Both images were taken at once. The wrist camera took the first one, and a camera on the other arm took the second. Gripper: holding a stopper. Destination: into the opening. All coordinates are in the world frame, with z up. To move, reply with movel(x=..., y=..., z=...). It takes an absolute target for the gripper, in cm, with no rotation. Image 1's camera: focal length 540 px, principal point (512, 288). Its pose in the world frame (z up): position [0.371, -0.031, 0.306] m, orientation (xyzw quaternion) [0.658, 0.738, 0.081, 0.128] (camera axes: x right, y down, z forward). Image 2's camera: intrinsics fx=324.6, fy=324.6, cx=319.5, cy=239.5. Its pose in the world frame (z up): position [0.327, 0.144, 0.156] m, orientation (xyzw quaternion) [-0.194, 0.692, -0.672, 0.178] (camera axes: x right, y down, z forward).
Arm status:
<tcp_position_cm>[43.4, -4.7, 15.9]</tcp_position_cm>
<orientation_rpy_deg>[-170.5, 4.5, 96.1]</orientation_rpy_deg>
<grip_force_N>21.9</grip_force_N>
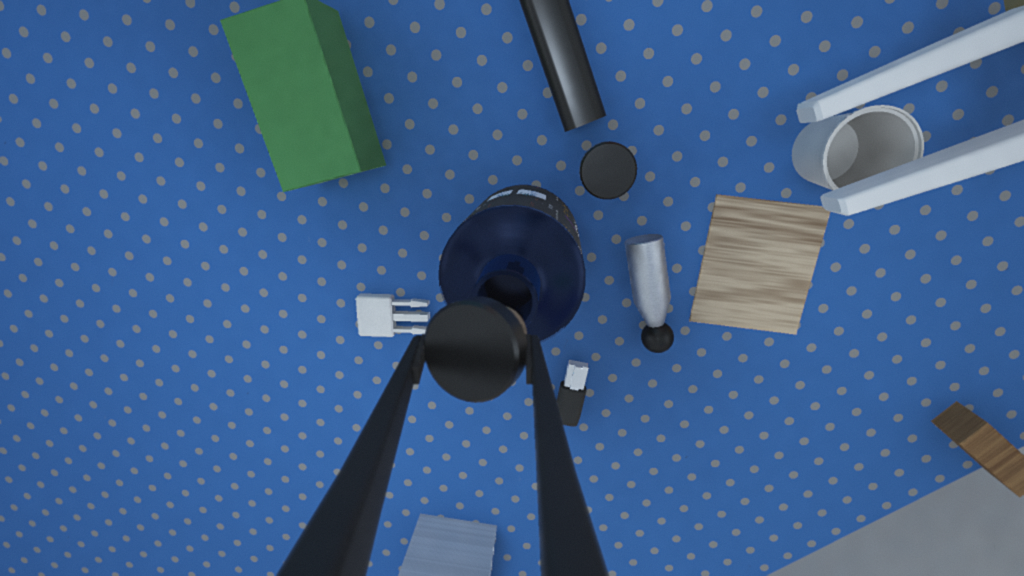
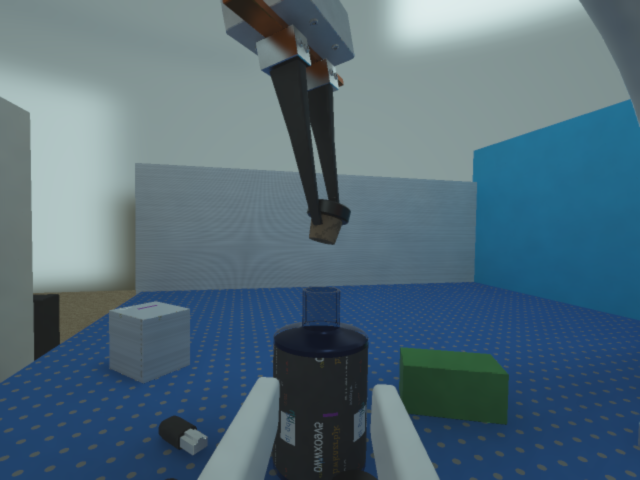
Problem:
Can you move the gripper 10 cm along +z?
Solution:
movel(x=43.4, y=-4.7, z=25.9)
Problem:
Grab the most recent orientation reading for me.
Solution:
[-170.5, 4.5, 96.1]
